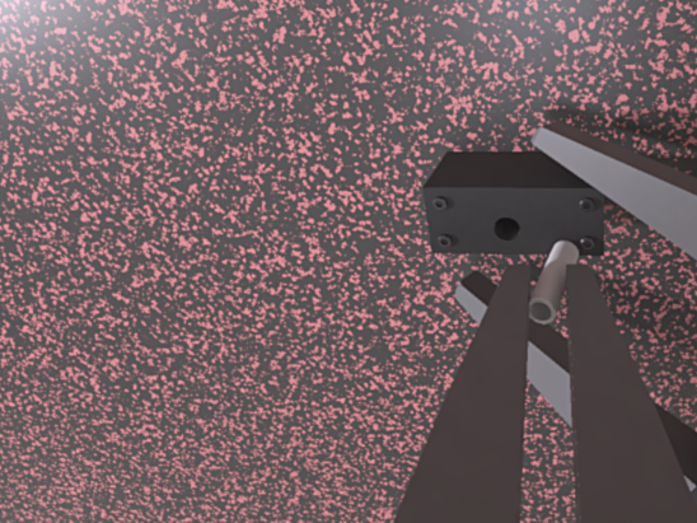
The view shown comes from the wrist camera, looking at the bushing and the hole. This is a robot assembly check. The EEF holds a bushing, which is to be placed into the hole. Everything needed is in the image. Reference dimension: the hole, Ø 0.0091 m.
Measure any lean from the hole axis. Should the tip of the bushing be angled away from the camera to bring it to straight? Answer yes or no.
yes
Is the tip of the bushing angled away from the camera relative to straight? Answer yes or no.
no
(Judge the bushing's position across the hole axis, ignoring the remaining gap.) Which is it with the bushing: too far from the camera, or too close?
Too far from the camera, 3.5 mm.
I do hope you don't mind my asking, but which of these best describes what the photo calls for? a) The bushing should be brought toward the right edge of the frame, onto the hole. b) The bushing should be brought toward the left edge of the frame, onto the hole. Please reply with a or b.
b
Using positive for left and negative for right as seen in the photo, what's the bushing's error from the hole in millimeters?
-21.0 mm
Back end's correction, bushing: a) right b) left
a
